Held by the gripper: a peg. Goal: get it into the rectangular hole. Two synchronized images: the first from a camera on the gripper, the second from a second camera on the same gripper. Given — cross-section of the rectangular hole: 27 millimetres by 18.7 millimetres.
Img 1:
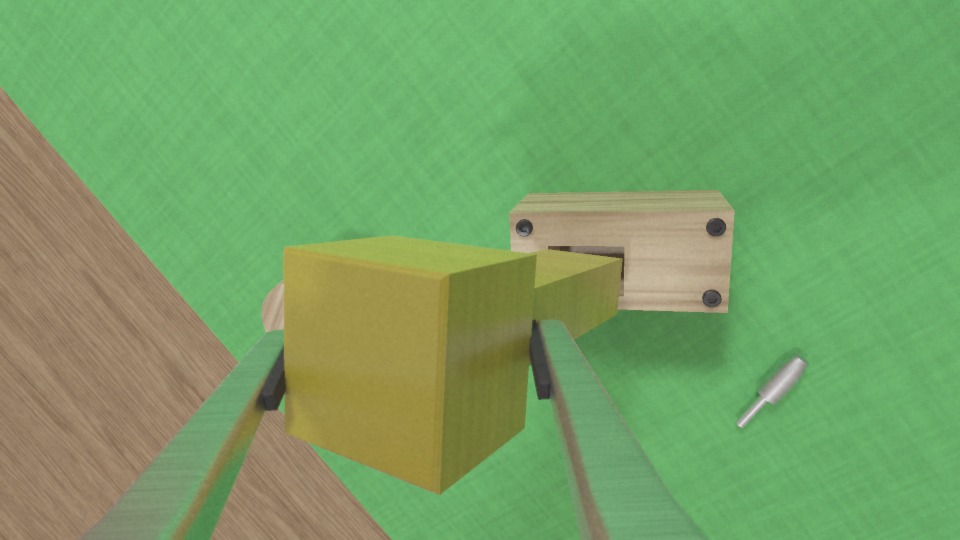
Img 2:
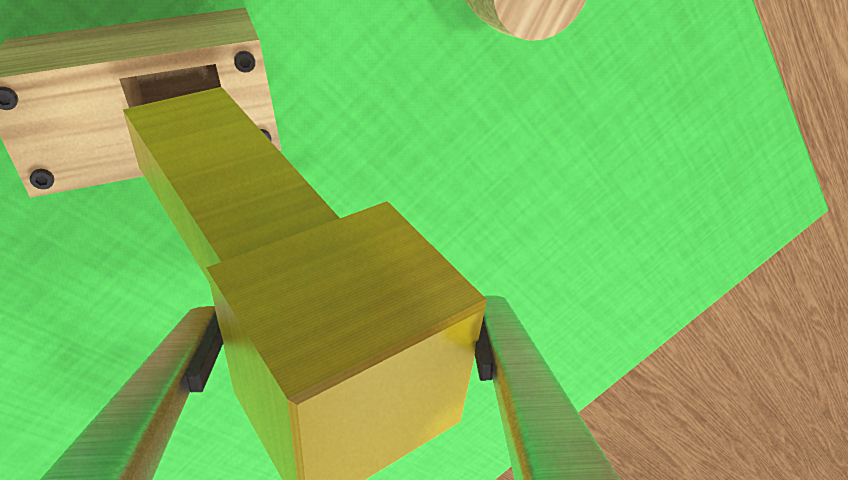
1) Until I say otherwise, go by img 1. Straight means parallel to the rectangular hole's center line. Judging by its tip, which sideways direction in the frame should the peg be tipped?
Left
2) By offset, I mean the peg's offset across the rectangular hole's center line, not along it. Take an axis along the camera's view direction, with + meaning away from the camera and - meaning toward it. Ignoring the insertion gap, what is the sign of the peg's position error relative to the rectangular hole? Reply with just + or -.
-
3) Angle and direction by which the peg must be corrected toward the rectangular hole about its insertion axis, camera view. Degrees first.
3° counterclockwise
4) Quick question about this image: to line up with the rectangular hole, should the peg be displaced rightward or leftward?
It should be displaced rightward.
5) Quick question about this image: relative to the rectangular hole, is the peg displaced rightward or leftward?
It's displaced leftward.
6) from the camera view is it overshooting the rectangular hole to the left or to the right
to the left
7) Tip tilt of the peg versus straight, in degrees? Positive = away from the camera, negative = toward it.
+5°
